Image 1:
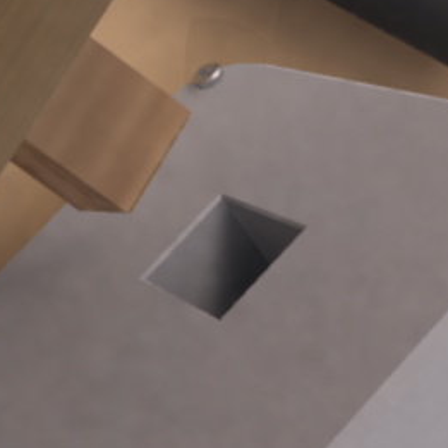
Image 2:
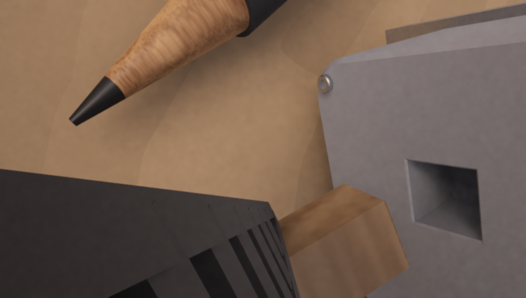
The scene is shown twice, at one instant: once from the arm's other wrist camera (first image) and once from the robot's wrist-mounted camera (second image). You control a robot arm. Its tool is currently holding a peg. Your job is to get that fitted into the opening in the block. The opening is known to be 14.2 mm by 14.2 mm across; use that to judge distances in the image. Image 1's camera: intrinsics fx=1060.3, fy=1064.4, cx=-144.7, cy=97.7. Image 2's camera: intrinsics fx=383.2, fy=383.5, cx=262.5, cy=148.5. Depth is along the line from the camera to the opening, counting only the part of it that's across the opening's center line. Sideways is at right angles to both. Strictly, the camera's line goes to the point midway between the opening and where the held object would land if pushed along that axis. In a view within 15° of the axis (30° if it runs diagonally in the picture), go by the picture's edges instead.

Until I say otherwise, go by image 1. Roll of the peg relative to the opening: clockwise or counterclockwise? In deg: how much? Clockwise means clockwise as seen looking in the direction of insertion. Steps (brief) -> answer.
Across its leading end, its midline runs from (107, 210) to (162, 121)
Matched to the opening, that would run from (105, 210) to (165, 121)
So it's rolled about 5° counterclockwise
So: 5° counterclockwise

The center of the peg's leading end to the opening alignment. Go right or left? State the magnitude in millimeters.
1.6 mm right

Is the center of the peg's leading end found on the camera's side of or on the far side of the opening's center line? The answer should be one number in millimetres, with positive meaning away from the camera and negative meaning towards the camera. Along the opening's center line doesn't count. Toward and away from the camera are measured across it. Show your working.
Image 1: leading end at (135, 165), opening at (219, 253)
Image 2: leading end at (376, 221), opening at (441, 199)
Let g be the gap along the axis, d the offset away from image 1's camera, and s the offset to the right in image 1
s ≈ -1.6 mm
In image 1 it looks 13.5 mm out along the axis: 0.79 g + 0.62 d = 13.5
In image 2 it looks -3.1 mm across the axis (down is positive): -0.86 d - 0.51 s = -3.1
Solving: g = 13.5 mm, d = 4.6 mm
So: 4.6

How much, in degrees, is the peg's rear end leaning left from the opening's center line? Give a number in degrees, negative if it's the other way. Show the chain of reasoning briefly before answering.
Leading end at (135, 165)
10 mm back along its center line: (68, 116)
If it were straight, that would be at (89, 105)
The difference has a component of 23.7 px left
At about 8.75 px/mm, that's 23.7 / 8.75 = 2.7 mm
Its rear end leans asin(2.7 / 10) = 16° that way, so its leading end points right
So: 16

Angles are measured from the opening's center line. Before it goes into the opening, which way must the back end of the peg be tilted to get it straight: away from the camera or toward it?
The back end must be tilted 11° toward the camera.

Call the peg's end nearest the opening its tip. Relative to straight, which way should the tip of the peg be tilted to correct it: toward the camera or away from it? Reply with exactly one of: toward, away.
away
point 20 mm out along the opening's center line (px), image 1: (130, 135)
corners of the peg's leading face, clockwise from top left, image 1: (138, 124), (189, 117), (131, 212), (85, 209)
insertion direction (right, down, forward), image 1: [0.62, 0.71, 0.35]
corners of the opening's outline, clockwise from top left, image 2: (406, 160), (475, 170), (480, 241), (413, 222)
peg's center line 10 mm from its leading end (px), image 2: (332, 247)
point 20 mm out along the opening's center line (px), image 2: (374, 243)
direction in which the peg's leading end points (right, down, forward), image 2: [0.87, -0.45, 0.20]
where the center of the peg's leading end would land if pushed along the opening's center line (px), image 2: (419, 194)
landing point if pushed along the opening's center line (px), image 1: (193, 242)
